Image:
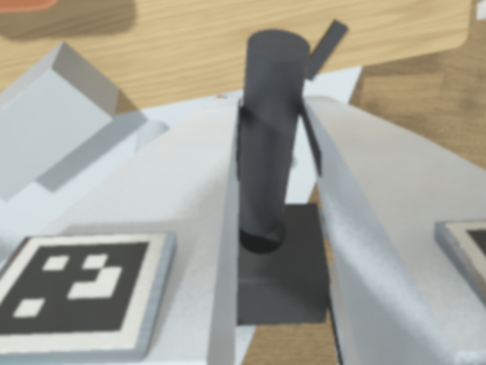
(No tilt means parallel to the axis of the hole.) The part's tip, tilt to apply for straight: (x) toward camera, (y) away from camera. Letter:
y
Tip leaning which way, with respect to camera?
Toward the camera.
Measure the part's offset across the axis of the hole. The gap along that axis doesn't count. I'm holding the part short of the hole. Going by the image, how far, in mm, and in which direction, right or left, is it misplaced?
0.9 mm, left
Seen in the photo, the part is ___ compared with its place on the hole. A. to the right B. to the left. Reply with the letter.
B
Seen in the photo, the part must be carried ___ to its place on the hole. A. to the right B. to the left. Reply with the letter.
A
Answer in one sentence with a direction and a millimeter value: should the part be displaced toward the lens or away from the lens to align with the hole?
It should be displaced 1.7 mm toward the lens.
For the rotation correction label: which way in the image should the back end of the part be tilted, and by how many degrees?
Left, 6°
